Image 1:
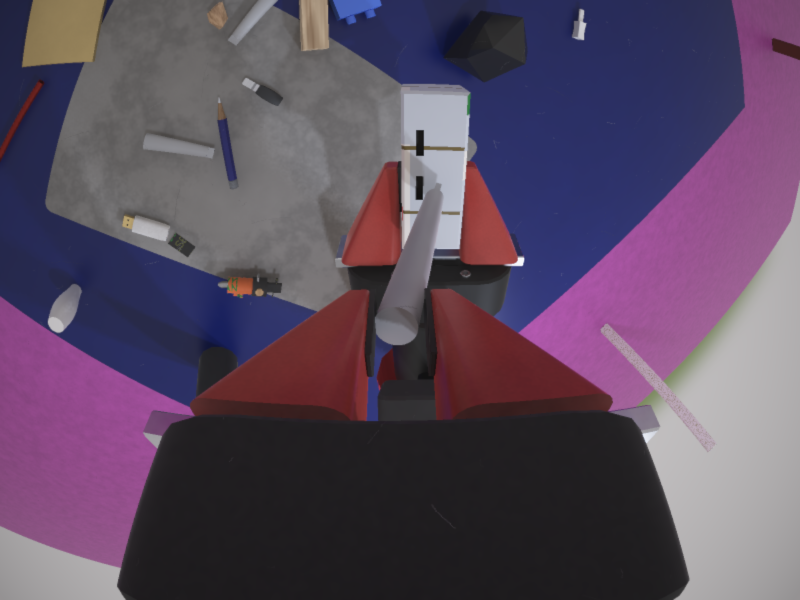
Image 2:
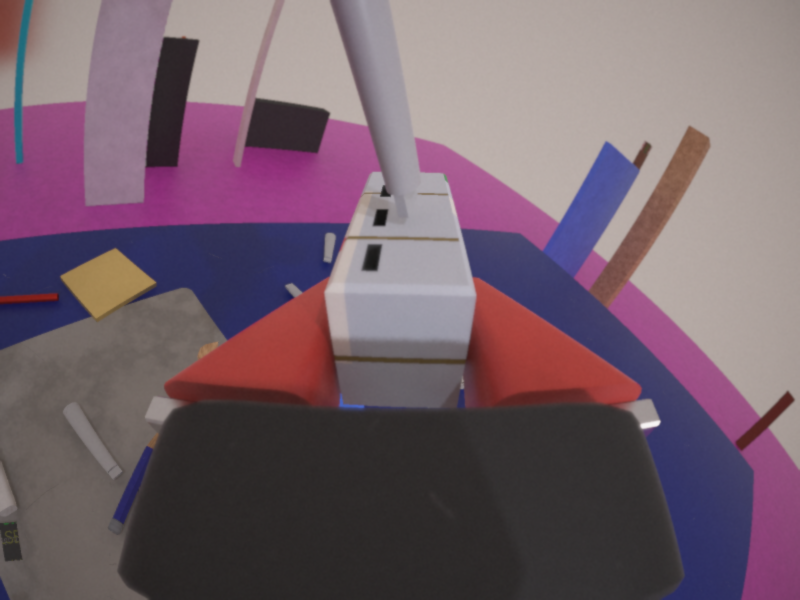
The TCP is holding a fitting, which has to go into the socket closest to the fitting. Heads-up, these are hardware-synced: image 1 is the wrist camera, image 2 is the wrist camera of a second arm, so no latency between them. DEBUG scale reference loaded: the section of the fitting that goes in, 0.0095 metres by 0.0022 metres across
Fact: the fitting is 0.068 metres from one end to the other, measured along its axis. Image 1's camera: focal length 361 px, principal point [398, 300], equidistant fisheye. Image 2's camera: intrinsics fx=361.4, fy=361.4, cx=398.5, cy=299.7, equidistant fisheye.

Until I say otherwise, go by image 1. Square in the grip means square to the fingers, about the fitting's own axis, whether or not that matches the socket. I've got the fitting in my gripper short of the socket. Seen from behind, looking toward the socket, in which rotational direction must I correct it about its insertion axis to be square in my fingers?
Counter-clockwise
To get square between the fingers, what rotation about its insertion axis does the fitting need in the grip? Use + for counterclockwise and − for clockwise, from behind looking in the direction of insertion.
12°
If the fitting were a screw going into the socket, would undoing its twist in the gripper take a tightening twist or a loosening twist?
It would take a loosening twist of 12 degrees.
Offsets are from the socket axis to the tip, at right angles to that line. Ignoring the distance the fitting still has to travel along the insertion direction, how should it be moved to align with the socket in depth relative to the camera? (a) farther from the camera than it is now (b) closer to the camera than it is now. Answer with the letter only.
b
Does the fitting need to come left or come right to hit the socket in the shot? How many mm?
Left, 6.3 mm
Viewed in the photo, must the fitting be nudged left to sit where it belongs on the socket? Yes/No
Yes
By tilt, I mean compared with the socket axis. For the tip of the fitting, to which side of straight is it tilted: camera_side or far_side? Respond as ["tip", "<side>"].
["tip", "camera_side"]
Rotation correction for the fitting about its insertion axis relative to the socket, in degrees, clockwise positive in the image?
-13
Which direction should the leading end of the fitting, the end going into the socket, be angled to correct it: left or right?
left
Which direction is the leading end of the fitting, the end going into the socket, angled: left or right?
right
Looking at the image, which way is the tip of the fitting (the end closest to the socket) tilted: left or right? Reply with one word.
right
